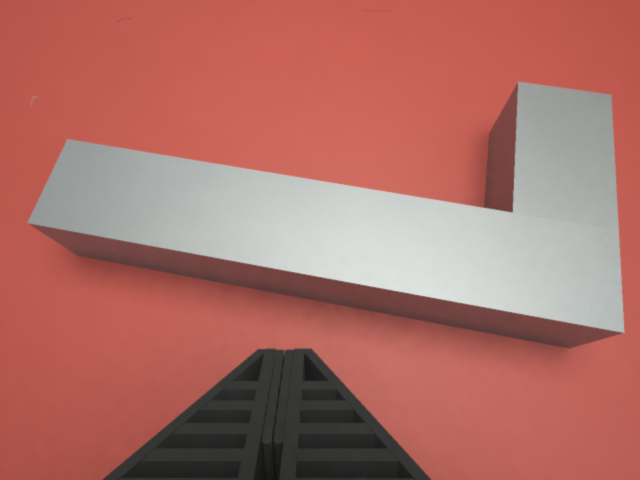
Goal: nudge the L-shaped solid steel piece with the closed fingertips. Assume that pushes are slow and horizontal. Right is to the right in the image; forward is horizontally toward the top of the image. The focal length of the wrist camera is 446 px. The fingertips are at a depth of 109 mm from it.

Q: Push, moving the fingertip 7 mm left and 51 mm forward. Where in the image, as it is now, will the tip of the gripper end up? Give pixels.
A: (267, 185)

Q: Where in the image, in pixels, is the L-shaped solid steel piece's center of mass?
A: (372, 227)

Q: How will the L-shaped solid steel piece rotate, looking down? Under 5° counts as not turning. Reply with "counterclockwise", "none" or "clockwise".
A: clockwise
